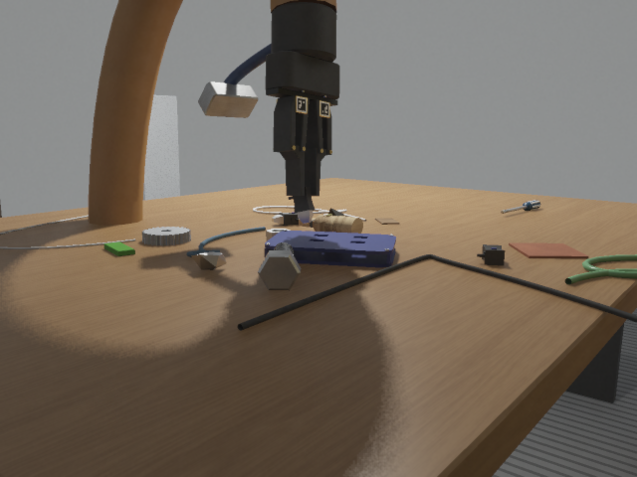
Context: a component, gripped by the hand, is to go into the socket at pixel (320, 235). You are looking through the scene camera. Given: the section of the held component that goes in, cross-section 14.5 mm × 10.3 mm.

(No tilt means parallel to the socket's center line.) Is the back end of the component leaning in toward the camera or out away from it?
away

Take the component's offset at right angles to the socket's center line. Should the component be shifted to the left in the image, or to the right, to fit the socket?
It should be shifted to the right.

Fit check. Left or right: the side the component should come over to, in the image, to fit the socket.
Right

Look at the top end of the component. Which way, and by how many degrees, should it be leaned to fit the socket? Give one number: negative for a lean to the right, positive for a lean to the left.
-11°

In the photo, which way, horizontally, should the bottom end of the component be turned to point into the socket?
Left
